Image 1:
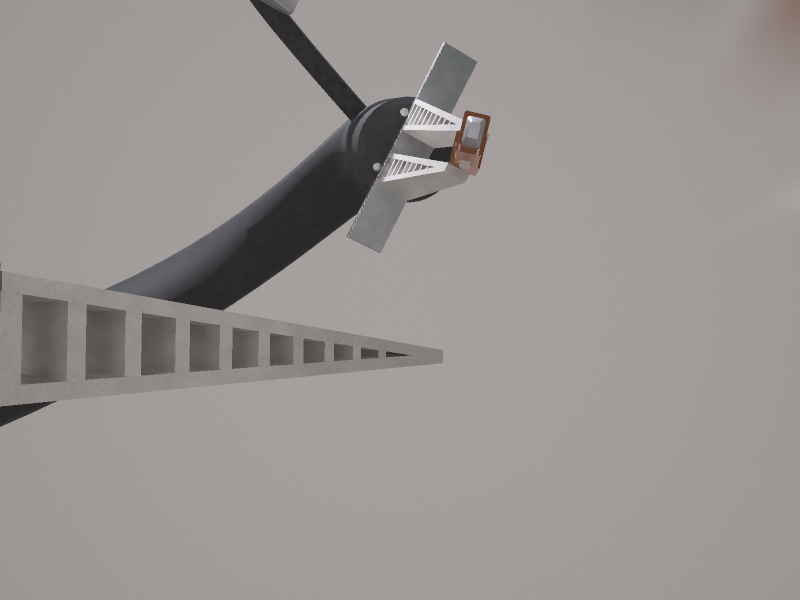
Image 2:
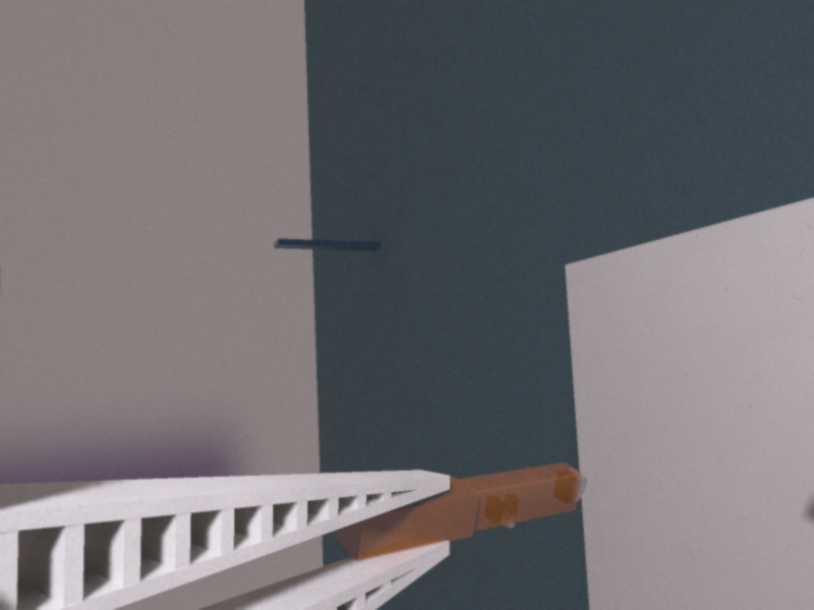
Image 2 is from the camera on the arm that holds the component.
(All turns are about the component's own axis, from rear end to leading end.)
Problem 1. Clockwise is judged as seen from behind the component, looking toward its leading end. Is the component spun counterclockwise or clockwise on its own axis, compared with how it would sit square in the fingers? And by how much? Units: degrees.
14 degrees clockwise
